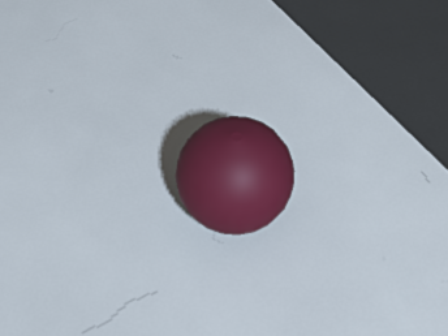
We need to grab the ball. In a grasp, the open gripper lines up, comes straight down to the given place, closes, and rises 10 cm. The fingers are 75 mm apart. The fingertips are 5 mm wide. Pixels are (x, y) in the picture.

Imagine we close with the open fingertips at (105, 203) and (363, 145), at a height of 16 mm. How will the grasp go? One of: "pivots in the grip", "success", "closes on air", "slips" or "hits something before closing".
success
